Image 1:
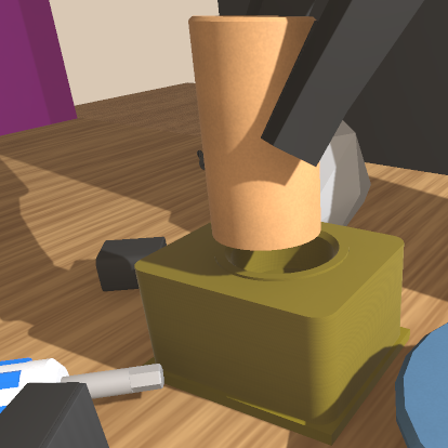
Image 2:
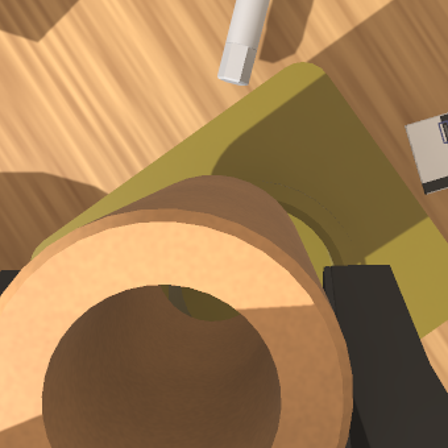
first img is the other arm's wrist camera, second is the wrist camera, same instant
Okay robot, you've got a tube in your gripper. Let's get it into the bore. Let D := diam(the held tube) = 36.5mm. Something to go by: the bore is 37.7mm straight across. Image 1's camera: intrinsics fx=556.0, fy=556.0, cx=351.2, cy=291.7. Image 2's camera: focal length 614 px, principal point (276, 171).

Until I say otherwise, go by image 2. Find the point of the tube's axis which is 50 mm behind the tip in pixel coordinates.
(182, 348)
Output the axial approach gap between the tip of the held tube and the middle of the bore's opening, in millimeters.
11.3 mm
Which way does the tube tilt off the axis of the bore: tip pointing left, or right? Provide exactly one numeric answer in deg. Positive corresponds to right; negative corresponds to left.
-2
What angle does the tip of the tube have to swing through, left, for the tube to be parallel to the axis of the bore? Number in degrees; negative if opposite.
-2
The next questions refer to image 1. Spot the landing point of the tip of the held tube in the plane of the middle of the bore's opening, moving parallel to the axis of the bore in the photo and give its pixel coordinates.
(269, 259)
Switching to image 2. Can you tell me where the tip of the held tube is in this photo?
(213, 265)
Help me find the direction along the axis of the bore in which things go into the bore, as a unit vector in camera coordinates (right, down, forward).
[0.01, -0.01, 1.00]
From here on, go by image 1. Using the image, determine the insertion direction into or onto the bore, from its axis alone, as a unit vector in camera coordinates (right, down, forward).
[0.00, 0.87, 0.49]
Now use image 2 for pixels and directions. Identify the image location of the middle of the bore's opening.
(252, 292)
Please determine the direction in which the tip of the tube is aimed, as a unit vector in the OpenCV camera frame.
[-0.03, -0.04, 1.00]
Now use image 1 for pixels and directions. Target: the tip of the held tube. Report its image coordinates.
(267, 229)
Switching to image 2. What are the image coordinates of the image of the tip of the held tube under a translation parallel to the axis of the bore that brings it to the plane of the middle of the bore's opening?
(218, 257)
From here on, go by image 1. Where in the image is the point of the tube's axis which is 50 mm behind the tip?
(257, 72)
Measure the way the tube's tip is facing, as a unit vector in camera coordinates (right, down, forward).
[-0.01, 0.89, 0.45]
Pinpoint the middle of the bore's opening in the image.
(282, 247)
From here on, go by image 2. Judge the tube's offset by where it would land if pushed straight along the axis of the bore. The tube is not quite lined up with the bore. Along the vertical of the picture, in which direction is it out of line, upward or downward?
Upward
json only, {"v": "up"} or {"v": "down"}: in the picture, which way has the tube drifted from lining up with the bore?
{"v": "up"}
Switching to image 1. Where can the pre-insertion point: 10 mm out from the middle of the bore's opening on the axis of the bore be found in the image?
(280, 222)
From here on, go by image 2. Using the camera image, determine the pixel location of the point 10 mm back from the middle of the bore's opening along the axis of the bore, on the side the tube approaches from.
(250, 302)
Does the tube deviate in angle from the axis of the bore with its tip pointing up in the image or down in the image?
Up
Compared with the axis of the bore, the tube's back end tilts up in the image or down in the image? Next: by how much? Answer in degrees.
Down, 2°
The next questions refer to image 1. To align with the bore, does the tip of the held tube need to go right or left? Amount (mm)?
Right, 4.8 mm
